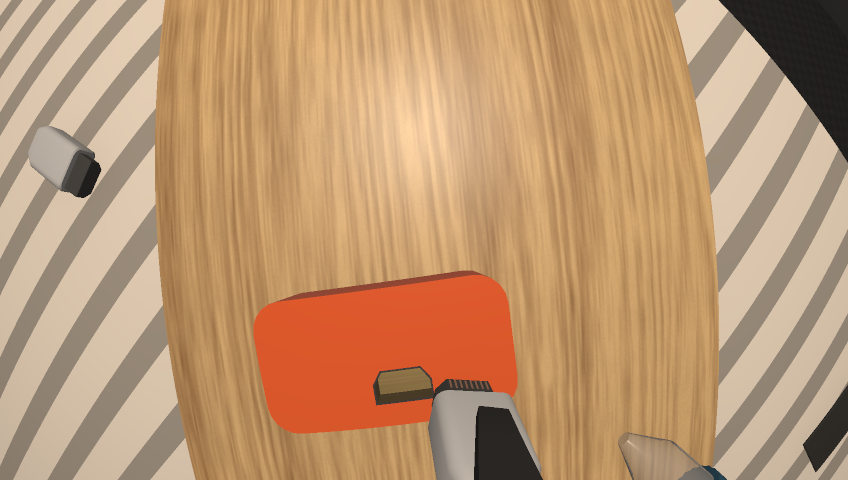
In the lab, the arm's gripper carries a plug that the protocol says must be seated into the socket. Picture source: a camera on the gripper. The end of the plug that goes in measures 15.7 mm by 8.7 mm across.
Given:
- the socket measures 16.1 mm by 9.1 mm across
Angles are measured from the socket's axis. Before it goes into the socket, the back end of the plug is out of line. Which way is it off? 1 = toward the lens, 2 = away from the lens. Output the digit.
2
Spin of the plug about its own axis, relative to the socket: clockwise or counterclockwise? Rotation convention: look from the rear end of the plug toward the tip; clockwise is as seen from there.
Clockwise
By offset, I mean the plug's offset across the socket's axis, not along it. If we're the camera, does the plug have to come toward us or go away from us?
away from us
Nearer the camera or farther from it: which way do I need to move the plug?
Farther from it.
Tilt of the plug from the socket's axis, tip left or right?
Left
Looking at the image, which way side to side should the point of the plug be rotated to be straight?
Right
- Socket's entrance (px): (402, 385)
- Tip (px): (463, 393)
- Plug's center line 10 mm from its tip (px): (470, 417)
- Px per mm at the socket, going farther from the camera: 3.3
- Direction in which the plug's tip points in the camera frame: [-0.10, -0.30, 0.95]
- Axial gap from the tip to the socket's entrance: 13.2 mm
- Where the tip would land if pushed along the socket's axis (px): (460, 379)
